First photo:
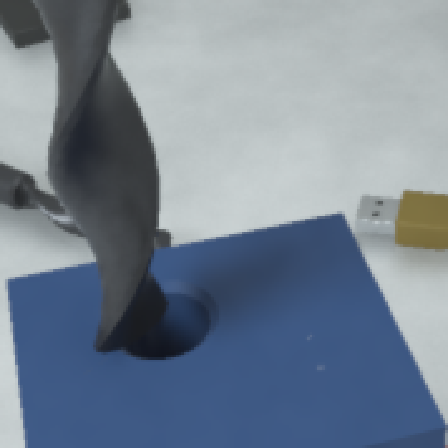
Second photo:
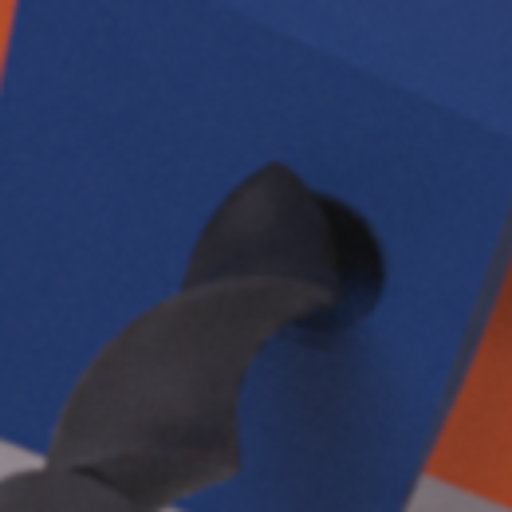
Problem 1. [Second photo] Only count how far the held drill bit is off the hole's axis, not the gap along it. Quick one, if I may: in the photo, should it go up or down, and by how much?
Down, 4 mm

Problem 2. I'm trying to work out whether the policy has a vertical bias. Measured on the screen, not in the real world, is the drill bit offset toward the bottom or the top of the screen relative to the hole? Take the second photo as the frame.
Top
